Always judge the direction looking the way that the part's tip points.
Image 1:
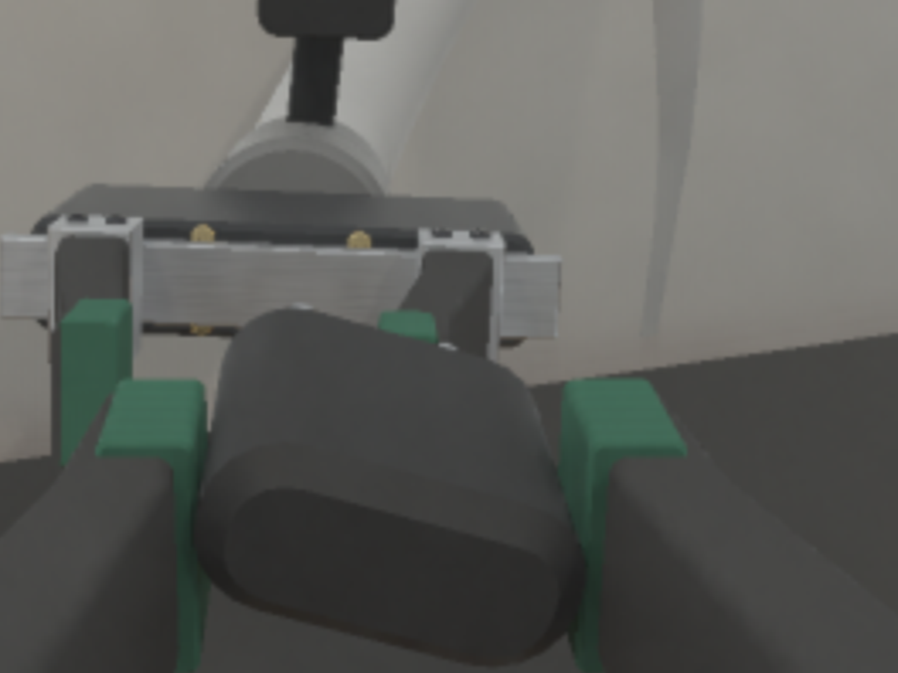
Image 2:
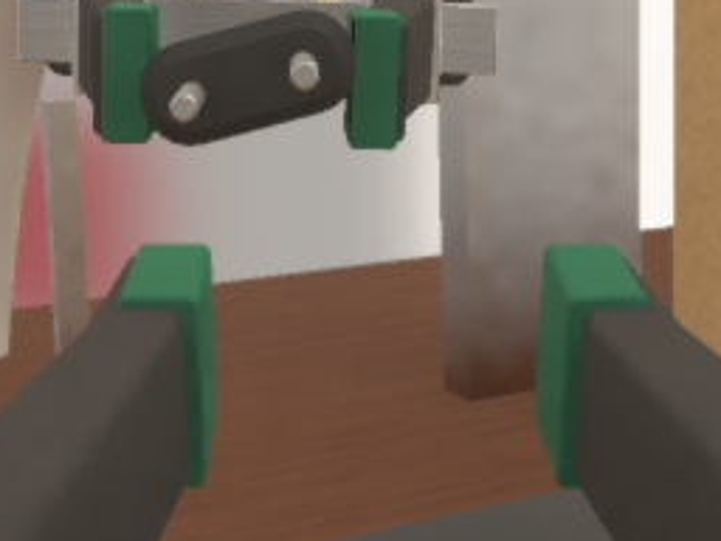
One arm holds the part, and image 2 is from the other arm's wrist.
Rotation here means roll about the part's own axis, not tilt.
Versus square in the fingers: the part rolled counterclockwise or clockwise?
Clockwise
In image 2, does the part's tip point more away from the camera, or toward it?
Toward
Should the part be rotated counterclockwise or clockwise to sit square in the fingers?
Counterclockwise
